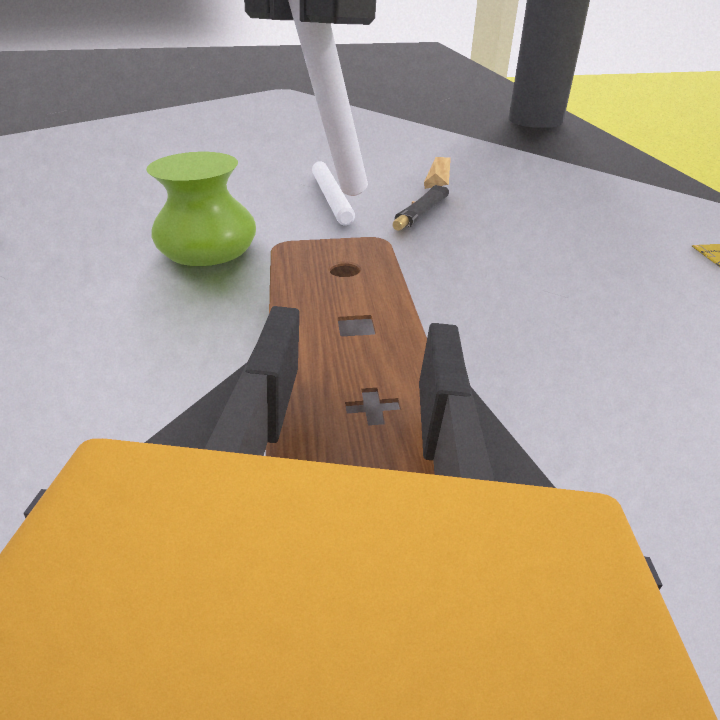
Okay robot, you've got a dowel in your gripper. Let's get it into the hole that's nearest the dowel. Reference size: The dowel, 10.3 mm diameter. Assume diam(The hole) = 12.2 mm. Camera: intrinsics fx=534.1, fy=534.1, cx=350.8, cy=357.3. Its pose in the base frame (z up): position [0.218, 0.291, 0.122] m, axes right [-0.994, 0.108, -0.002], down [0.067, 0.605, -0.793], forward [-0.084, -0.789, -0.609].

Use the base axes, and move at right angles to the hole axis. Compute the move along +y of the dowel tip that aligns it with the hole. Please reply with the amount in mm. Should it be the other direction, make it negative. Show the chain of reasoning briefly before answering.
Move right ≈ -4.4 mm, along [-0.99, 0.10, 0.00]
Move to the far side ≈ -7.2 mm, along [-0.10, -0.99, 0.00]
y: -4.4 × 0.1 + -7.2 × -0.99 = 6.7 mm
Answer: 6.7
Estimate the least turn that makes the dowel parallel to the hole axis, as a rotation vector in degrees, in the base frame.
[12, -14, 0]
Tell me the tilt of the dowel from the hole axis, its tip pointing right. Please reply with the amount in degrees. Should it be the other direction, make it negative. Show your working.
Tip at [355, 190]
50 mm back along its center line: [320, 53]
If it were straight, that would be at [355, 38]
The difference has a component of 34.8 px left
At about 3.15 px/mm, that's 34.8 / 3.15 = 11.0 mm
Its upper end leans asin(11.0 / 50) = 13° that way, so its tip points right
Answer: 13
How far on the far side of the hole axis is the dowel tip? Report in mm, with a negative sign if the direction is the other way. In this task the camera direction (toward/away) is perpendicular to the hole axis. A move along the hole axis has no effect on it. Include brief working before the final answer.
Tip at [355, 190], hole at [344, 269]
Gap along the axis ≈ 29.8 mm
Pushed straight in, it lands at [355, 260]
Its miss has a component of 8.3 px to the far side
Scale that way ≈ 1.15 px/mm
Offset = 8.3 / 1.15 = 7.2 mm
Answer: 7.2
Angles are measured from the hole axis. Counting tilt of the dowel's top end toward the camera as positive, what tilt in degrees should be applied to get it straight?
-14°
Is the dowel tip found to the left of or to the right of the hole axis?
Right
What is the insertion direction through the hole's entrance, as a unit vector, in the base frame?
[0.00, 0.00, -1.00]
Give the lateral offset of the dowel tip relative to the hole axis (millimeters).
8.4
